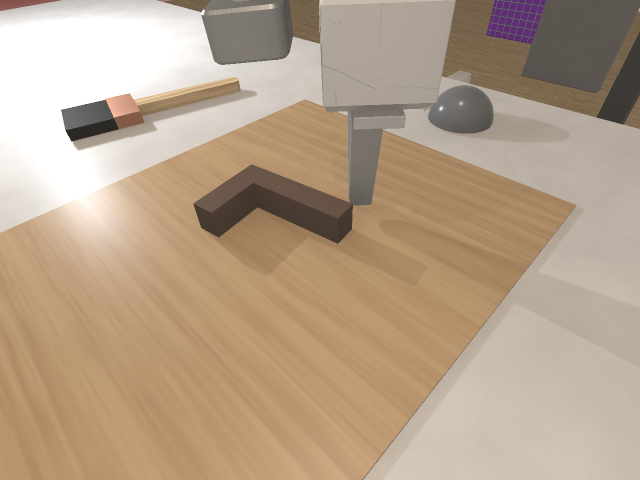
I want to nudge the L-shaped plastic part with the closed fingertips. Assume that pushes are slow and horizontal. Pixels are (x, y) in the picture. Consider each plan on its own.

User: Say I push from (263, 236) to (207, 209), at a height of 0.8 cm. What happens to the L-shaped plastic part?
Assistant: It slides, and turns clockwise by about 25° (seen from above).

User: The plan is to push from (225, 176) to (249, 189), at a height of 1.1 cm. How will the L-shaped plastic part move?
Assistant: It slides along with almost no turn.

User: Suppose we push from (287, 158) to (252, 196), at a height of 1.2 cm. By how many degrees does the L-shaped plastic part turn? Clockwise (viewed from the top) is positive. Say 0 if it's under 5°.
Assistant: -27

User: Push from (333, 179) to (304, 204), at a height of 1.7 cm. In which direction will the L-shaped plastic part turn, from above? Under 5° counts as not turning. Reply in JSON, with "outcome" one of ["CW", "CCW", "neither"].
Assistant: {"outcome": "CW"}

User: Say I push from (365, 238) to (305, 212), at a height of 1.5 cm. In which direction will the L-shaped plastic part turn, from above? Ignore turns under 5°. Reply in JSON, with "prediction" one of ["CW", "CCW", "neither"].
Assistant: {"prediction": "neither"}

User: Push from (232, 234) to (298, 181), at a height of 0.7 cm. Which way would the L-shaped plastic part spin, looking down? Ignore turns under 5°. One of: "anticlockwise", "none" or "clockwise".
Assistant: clockwise

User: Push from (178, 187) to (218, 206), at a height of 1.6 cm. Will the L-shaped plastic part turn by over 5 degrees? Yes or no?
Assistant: Yes

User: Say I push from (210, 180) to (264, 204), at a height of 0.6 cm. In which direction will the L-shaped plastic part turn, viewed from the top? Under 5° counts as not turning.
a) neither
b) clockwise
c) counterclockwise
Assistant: a

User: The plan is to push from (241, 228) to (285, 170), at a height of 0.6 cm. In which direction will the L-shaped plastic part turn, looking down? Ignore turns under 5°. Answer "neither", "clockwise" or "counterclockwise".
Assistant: clockwise

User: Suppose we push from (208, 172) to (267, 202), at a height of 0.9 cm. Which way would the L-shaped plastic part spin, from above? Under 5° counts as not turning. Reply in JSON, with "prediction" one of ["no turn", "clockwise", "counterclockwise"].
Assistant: {"prediction": "no turn"}
